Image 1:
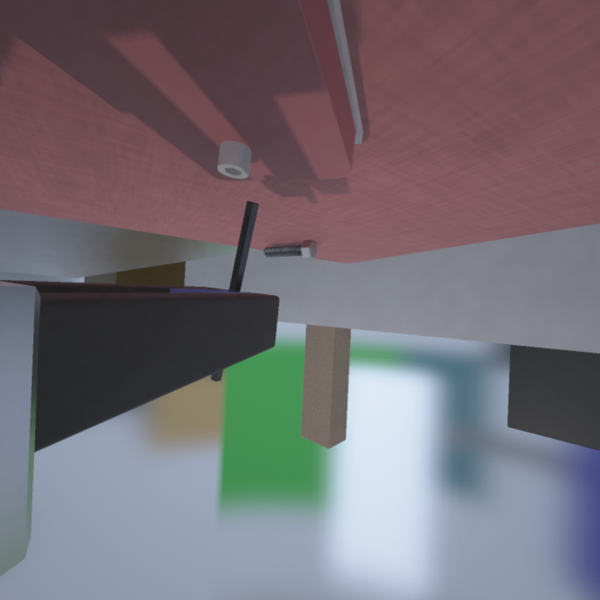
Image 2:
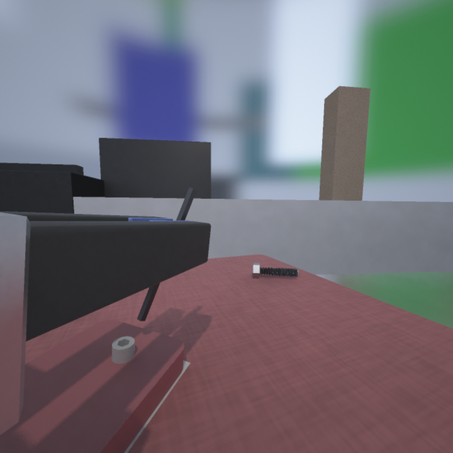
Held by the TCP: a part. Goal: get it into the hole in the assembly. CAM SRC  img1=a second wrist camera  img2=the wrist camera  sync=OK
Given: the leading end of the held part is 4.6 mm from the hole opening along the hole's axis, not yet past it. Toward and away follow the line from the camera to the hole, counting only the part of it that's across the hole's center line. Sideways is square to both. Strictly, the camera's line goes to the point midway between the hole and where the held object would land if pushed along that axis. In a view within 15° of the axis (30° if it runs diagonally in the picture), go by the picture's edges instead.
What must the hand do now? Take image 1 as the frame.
Tilt the part's back end 5 degrees to the right and 18 degrees toward the viewer, pivoting on its tip. Shift the part 7.1 mm to the left and 10.0 mm toward the viewer. Then guide it straight in.
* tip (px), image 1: (253, 202)
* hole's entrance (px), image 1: (233, 171)
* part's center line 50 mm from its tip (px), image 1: (225, 334)
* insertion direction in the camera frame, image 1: [0.12, -0.99, -0.01]
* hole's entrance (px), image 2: (123, 342)
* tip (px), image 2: (141, 319)
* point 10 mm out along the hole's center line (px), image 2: (123, 321)
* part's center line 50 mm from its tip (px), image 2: (178, 225)
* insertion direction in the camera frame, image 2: [-0.08, 0.99, 0.13]
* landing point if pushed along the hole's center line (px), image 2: (140, 327)
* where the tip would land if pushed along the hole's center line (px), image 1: (254, 188)
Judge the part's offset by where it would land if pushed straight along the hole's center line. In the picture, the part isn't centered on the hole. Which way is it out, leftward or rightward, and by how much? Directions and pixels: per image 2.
Rightward, 7.4 mm
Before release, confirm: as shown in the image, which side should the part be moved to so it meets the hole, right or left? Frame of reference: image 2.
Left
